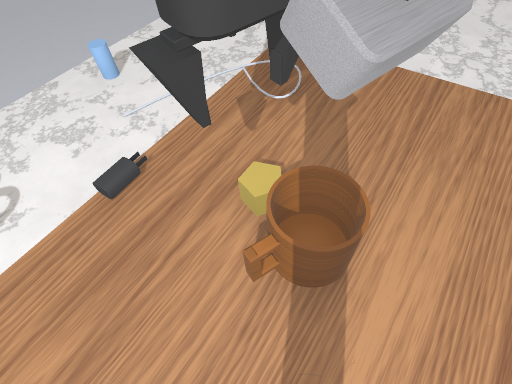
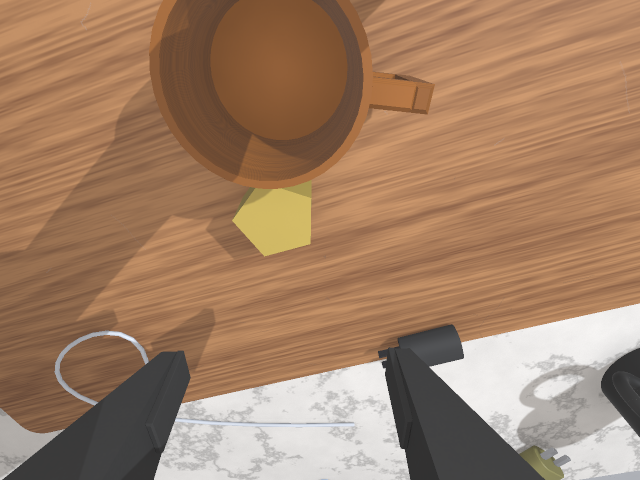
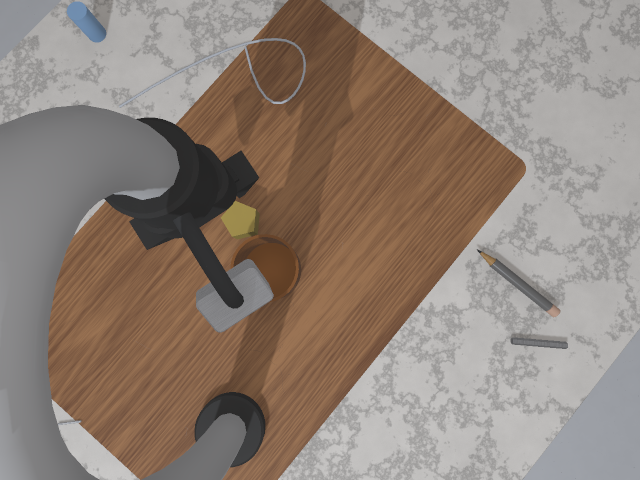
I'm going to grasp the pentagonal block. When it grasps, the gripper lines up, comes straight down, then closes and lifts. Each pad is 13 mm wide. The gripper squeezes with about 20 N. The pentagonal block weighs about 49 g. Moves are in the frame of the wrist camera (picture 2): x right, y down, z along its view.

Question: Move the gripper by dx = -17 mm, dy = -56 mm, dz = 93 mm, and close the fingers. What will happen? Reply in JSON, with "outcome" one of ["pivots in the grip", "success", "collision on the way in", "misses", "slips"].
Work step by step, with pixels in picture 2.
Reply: Open fingertips: (218, 214) and (328, 213)
Their height above the table: 30 mm
Way in: clear.
The fingers overlap it by 6 mm from their tips.
Width at the pads: 45 mm
Once gripped, the pads press on it head-on.
Weight: about 49 g
Center of mass: (278, 208), 2 mm horizontally from the middle of where it's gripped
The pads can hold that.
Answer: {"outcome": "success"}

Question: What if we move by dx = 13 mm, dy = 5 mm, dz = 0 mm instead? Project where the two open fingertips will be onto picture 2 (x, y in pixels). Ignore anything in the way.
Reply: (228, 379) and (426, 376)

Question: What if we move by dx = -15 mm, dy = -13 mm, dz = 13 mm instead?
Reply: (158, 314) and (337, 312)

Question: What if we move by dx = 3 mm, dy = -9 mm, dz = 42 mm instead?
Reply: (229, 311) and (376, 309)

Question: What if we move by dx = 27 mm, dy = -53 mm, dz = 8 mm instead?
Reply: (272, 203) and (457, 201)

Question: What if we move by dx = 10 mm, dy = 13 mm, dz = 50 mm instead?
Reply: (249, 354) and (387, 352)

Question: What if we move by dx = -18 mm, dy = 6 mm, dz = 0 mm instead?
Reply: (134, 381) and (332, 378)

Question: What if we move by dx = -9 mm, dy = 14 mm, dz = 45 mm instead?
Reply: (205, 359) and (348, 357)

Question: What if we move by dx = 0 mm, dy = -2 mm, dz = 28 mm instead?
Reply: (213, 335) and (373, 332)
